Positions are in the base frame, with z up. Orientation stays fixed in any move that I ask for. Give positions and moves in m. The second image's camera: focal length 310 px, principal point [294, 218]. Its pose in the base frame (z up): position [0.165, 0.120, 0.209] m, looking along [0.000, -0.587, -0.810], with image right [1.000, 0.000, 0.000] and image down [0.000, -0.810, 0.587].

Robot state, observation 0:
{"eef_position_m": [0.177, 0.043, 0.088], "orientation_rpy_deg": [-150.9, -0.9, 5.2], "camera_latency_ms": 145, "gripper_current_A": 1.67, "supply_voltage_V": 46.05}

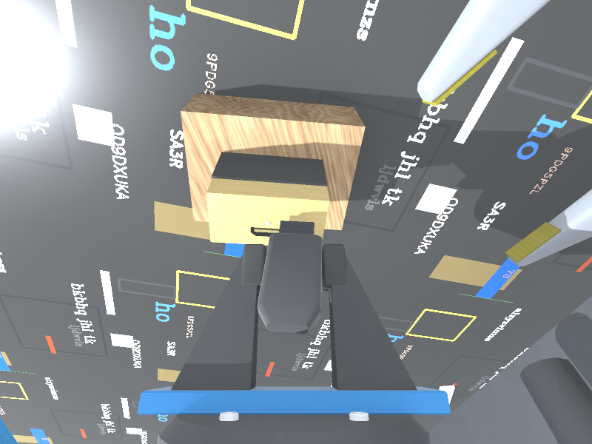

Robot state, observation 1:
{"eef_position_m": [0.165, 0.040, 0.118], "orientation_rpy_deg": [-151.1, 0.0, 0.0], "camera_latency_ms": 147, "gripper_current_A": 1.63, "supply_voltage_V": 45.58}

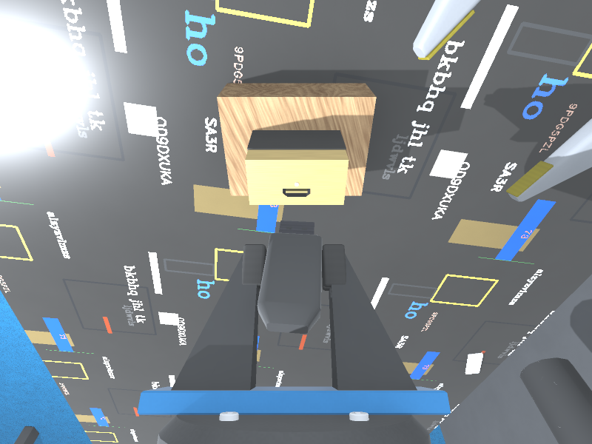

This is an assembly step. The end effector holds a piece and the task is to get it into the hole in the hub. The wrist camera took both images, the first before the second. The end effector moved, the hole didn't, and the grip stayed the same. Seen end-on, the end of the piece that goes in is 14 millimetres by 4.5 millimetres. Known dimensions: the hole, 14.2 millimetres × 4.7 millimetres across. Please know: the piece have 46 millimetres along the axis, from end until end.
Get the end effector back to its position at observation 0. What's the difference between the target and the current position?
[0.012, 0.003, -0.030]

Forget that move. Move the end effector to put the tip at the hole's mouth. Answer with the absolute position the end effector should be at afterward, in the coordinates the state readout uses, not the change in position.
[0.165, 0.035, 0.085]

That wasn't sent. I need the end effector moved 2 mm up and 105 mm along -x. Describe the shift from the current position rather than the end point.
[-0.105, 0.000, 0.002]
